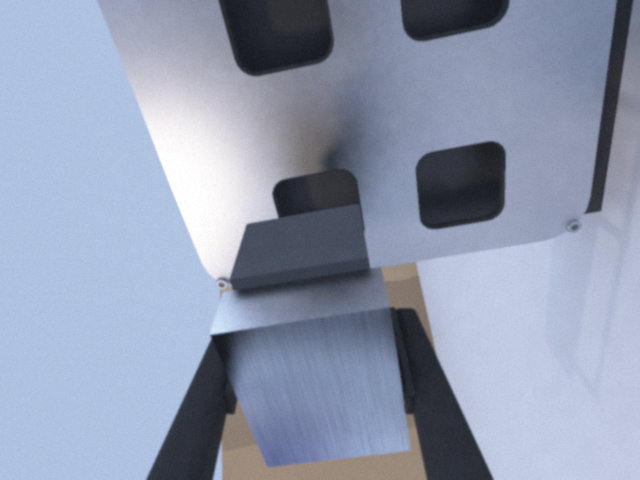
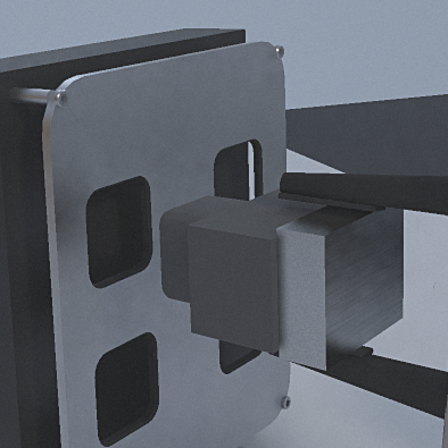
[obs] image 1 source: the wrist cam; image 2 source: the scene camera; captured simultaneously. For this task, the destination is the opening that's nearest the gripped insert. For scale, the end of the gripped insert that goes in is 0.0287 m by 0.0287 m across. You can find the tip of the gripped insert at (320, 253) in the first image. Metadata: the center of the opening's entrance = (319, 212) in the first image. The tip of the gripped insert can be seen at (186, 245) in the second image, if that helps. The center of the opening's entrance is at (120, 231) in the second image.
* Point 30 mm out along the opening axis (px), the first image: (319, 251)
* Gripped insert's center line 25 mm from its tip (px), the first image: (320, 298)
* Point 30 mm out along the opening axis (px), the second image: (193, 245)
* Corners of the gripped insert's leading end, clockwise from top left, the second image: (158, 213), (209, 194), (212, 274), (162, 298)
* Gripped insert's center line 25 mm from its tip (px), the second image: (253, 258)
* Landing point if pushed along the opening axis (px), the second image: (117, 232)
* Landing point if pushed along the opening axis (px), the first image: (320, 216)

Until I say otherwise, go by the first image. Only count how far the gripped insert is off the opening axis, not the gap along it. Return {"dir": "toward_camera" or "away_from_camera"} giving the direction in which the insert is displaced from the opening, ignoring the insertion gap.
{"dir": "away_from_camera"}

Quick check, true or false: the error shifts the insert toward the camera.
False

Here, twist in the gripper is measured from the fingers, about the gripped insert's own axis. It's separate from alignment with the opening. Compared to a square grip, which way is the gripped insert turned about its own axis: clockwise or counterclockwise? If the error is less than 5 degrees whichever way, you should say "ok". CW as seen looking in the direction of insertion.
Counterclockwise

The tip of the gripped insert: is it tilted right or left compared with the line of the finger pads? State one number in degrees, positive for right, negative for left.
0.0

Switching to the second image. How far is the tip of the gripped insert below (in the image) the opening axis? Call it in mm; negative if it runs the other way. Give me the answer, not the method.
0.5

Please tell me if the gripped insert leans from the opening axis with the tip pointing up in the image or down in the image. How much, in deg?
0.0 degrees
